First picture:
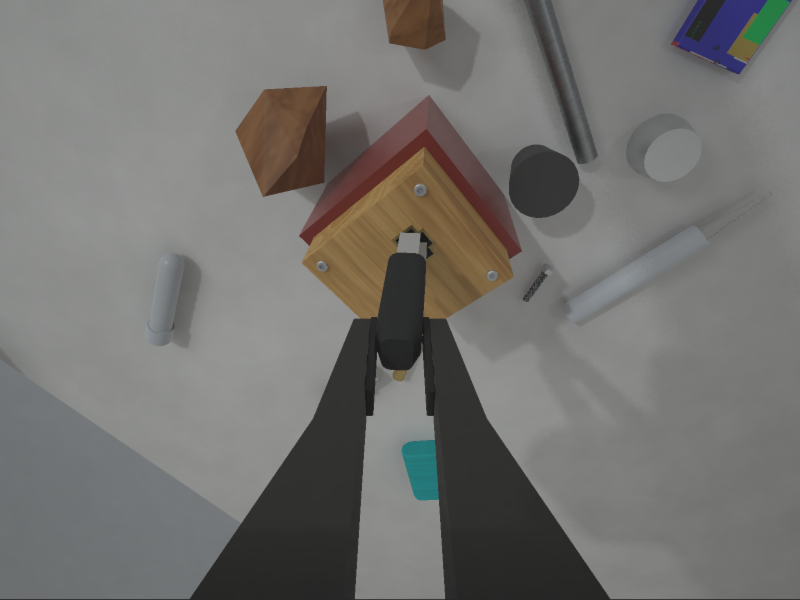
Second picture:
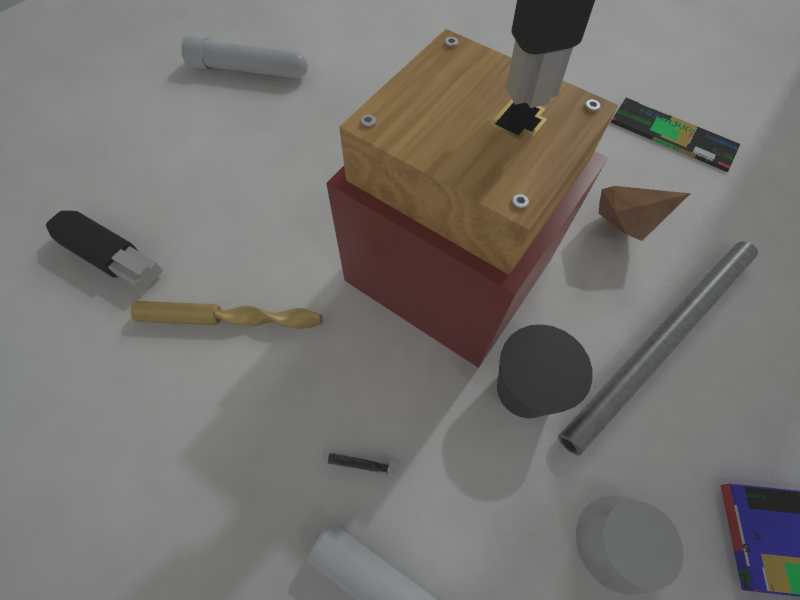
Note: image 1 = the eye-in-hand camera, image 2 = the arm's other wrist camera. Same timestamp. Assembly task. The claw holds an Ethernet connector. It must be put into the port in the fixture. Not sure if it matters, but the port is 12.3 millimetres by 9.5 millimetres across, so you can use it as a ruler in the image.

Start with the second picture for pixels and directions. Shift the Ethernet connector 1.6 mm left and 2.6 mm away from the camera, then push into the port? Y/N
No. That move goes the wrong way. Tilt the Ethernet connector's back end 2° right, pivoting on its tip. Roll it 40° counterclockwise, as seen from its back end. Move the Ethernet connector 1.6 mm left and 2.6 mm towards the camera. Then slide it straight in.
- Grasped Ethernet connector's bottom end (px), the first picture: (410, 248)
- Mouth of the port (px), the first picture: (414, 247)
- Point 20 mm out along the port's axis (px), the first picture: (411, 276)
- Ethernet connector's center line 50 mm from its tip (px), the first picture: (397, 349)
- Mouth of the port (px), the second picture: (517, 116)
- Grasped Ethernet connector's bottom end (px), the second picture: (531, 92)
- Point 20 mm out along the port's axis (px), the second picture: (538, 46)
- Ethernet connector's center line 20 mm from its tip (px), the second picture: (551, 15)
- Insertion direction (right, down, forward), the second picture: [-0.01, 0.46, 0.89]
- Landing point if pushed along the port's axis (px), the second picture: (525, 111)
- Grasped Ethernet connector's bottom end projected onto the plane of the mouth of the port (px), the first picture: (410, 239)
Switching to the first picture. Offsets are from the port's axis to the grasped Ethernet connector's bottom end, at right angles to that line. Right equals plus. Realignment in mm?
1.5 mm
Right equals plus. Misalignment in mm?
-1.5 mm
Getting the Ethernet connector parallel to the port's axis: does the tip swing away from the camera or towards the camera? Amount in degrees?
Away, 2°
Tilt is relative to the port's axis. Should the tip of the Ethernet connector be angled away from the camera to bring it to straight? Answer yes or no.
yes
